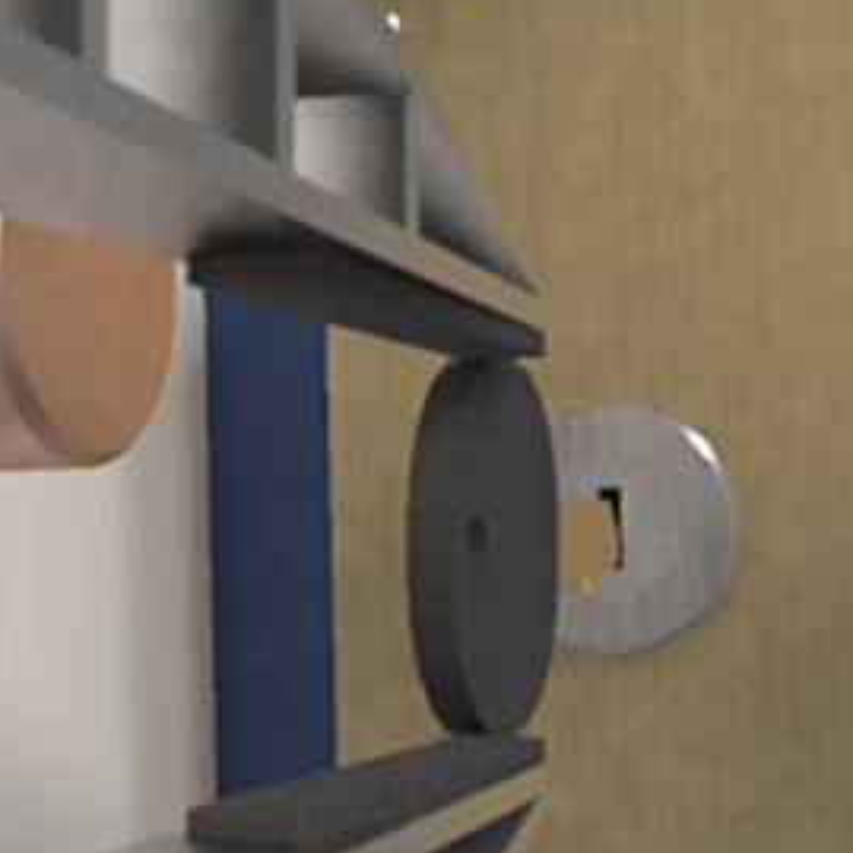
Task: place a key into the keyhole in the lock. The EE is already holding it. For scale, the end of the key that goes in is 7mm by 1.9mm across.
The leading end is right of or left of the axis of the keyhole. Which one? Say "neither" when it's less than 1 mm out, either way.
Right
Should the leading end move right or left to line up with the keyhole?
Left
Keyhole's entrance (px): [610, 527]
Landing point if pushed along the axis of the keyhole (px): [658, 547]
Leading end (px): [605, 547]
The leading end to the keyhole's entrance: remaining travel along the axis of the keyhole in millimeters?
Hard to tell when looking along the axis: probably 3 to 23 mm. A look from the side would help.
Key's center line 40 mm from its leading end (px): [447, 547]
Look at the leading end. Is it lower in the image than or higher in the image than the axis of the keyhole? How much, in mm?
Lower, 1.7 mm
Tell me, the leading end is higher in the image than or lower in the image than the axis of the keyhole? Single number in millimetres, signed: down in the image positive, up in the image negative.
1.7
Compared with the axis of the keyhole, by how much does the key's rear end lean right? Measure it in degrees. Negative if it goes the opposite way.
0.0
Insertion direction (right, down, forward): [0.27, 0.00, 0.96]
